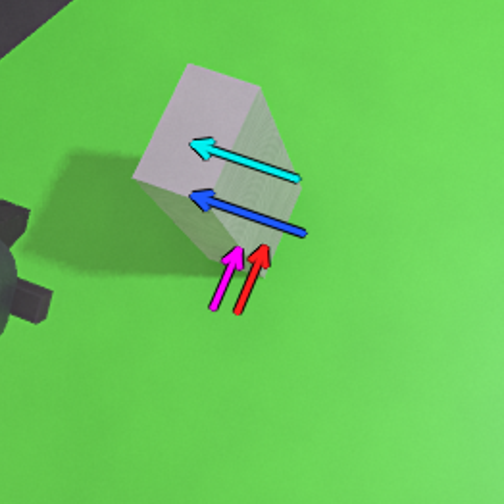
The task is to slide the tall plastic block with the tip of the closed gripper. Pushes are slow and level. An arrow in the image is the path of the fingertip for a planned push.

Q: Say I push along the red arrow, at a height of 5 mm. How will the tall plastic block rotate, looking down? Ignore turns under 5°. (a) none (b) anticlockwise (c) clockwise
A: b
